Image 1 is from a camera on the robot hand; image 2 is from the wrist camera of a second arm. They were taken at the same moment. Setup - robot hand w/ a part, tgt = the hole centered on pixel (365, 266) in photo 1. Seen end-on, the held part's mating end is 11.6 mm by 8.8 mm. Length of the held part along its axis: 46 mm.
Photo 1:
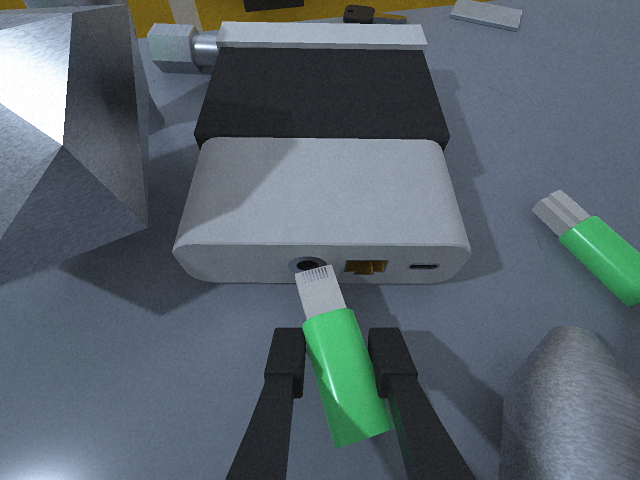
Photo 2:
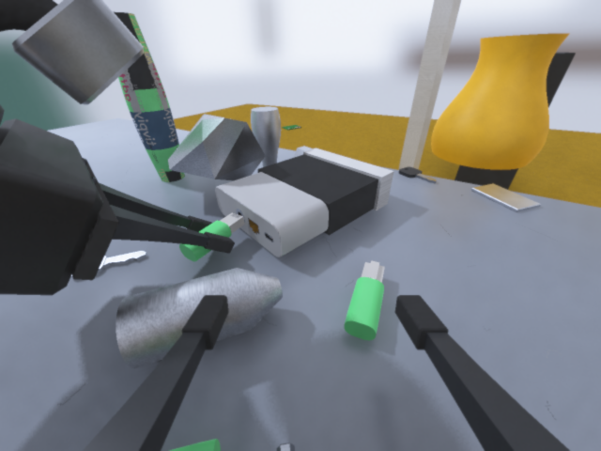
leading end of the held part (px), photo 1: x=313, y=273
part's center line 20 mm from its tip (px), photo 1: x=332, y=334
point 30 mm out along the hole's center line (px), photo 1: x=374, y=365
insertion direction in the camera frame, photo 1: [0.00, -0.85, 0.53]
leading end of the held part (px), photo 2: x=238, y=218
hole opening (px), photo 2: x=253, y=226
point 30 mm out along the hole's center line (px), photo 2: x=214, y=243
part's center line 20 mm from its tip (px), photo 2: x=218, y=231
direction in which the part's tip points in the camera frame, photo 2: [0.53, -0.50, 0.68]
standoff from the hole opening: 2.7 mm
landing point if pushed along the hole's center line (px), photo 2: x=241, y=216
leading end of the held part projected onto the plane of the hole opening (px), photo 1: x=313, y=265

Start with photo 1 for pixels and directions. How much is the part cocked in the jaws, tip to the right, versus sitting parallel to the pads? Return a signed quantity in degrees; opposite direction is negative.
-16

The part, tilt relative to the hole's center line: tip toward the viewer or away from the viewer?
toward

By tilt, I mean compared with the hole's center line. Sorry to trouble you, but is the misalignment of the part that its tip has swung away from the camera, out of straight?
No

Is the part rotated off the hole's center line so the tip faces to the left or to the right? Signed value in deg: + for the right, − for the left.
-16

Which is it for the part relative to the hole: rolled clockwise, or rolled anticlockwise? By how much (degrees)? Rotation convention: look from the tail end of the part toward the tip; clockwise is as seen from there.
anticlockwise, 1°
